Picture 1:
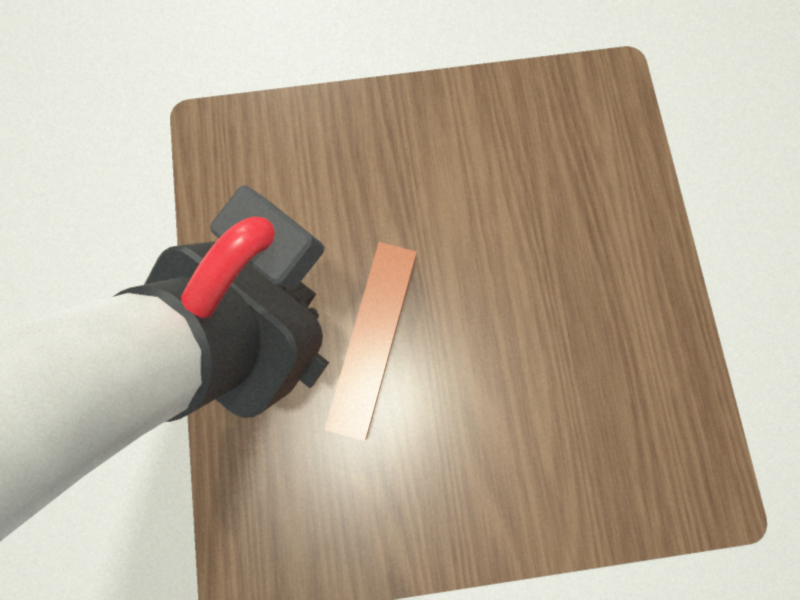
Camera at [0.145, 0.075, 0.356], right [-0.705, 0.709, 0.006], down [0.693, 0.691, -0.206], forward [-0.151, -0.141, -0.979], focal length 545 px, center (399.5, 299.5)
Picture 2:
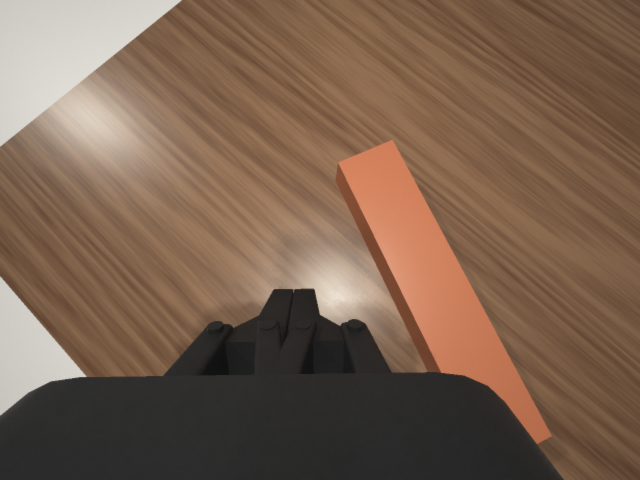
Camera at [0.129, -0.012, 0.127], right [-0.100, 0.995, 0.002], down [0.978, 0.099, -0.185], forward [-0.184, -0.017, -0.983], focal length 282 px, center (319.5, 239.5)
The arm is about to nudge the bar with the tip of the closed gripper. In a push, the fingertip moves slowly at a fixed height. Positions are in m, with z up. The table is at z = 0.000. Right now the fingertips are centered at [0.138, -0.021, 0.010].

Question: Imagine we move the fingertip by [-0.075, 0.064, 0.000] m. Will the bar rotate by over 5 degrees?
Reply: Yes.
